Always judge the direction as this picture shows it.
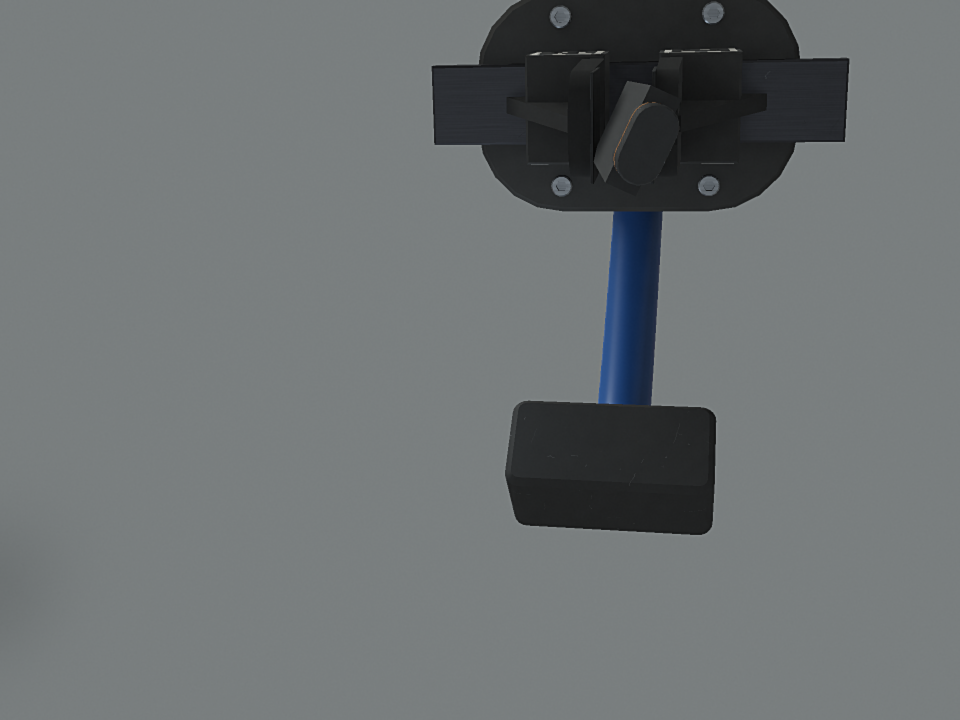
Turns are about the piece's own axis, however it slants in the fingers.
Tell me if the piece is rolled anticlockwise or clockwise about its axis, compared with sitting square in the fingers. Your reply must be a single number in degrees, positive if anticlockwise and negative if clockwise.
-25
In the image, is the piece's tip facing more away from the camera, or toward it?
toward
